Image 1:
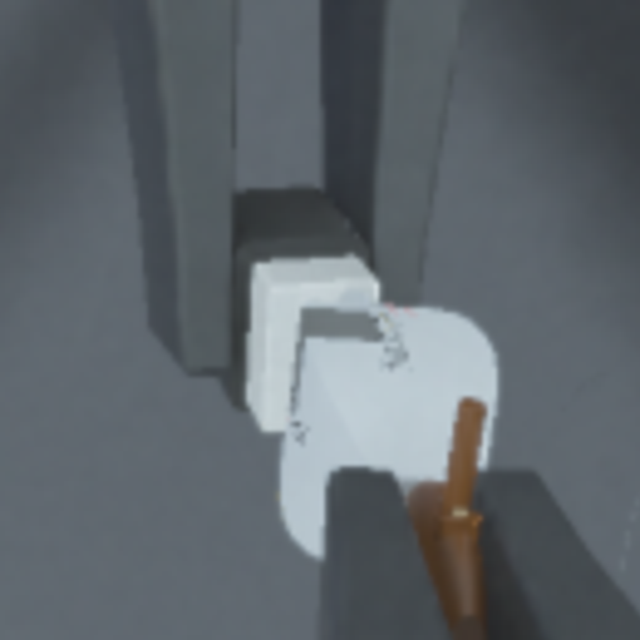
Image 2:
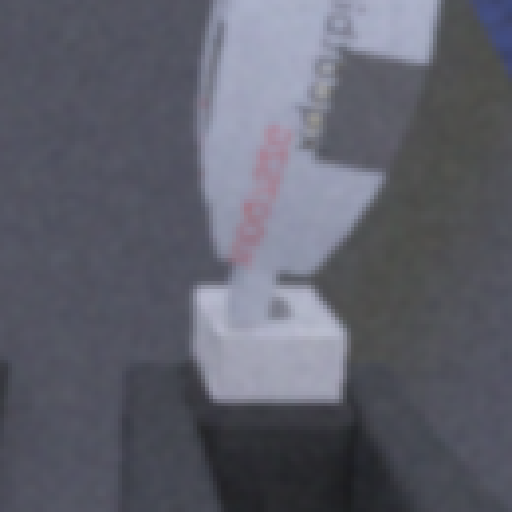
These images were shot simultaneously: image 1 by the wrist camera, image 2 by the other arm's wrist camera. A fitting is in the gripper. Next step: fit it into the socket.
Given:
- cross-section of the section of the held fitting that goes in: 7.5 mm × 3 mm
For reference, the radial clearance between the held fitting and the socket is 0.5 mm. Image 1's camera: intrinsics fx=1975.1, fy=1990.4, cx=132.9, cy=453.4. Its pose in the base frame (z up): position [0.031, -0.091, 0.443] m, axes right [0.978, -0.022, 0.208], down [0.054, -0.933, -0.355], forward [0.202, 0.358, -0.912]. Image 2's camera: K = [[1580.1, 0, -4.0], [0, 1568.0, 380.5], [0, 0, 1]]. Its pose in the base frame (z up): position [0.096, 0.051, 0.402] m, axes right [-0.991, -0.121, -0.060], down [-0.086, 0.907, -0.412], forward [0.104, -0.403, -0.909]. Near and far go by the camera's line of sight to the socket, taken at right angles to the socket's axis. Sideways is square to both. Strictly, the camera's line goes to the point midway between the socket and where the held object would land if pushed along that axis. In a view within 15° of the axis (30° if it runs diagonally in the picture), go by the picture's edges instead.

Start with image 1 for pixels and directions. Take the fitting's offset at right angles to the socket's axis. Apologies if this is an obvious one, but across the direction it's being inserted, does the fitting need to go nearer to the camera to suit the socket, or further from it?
further
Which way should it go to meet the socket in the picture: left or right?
Left
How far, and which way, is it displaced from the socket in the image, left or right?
4.0 mm right
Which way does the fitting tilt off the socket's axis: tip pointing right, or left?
right
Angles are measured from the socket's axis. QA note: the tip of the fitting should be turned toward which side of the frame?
Left
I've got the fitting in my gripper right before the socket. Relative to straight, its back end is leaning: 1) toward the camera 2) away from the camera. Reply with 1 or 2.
1
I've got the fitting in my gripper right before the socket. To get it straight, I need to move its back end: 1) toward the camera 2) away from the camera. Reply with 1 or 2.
2
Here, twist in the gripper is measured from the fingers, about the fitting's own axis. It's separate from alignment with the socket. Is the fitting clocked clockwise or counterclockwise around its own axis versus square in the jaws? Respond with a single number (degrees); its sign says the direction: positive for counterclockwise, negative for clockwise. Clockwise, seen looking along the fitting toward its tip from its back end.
-4
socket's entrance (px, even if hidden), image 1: [320, 358]
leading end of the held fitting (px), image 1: [349, 325]
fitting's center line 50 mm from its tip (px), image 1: [435, 584]
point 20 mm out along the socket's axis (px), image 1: [386, 453]
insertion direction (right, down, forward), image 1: [-0.20, -0.46, 0.87]
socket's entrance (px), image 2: [267, 306]
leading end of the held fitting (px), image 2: [244, 312]
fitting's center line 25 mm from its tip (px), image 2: [316, 24]
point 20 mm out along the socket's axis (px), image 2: [279, 79]
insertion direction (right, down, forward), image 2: [0.00, 0.95, 0.31]
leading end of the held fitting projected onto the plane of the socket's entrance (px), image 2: [244, 317]
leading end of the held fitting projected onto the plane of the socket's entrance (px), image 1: [348, 324]
